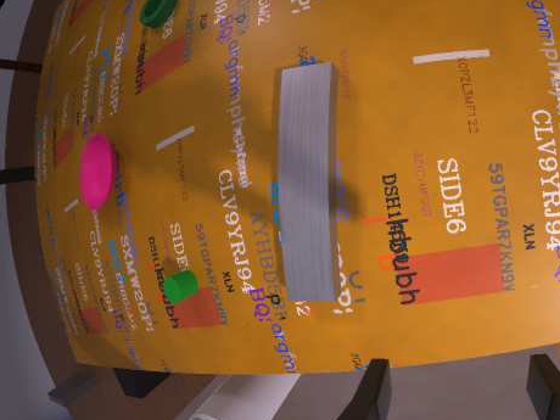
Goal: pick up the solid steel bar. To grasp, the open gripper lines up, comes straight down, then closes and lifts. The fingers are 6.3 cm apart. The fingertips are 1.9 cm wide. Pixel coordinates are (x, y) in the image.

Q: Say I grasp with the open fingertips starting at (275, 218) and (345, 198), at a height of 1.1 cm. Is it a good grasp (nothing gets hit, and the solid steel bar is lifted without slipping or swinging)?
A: No.
